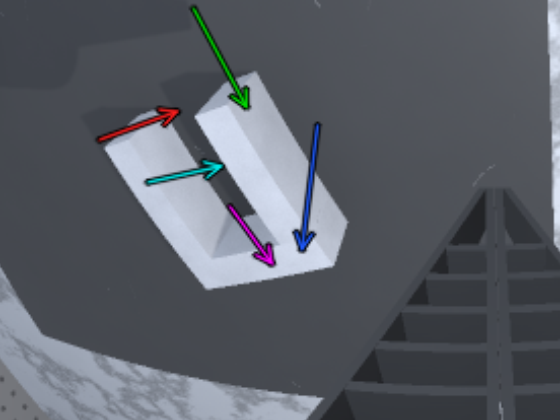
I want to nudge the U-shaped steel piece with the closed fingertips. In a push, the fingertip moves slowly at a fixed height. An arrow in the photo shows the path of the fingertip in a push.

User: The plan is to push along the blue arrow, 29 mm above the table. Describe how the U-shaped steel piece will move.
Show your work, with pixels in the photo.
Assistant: The push goes from [317, 124] to [302, 249].
In the photo, it goes mostly down.
The center of mass is at [233, 201]. Projected to the push's height, it's at [224, 216].
The push's line passes right of the center of mass.
Pushing down, right of the center of mass, turns it clockwise.
Answer: It slides, and turns clockwise by about 15° (seen from above).
